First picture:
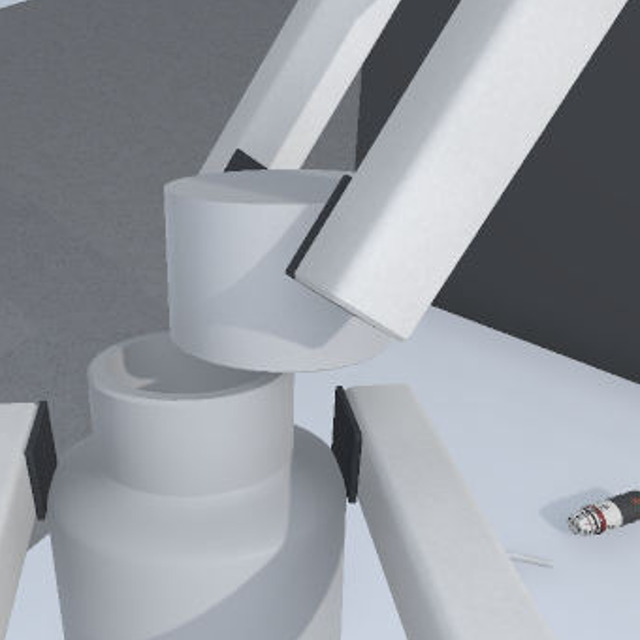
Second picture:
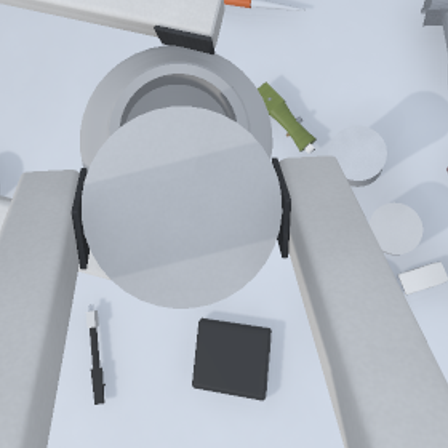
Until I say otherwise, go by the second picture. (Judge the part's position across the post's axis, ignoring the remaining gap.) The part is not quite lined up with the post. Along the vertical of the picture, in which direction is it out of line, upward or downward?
Downward
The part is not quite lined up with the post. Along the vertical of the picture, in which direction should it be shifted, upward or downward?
Upward
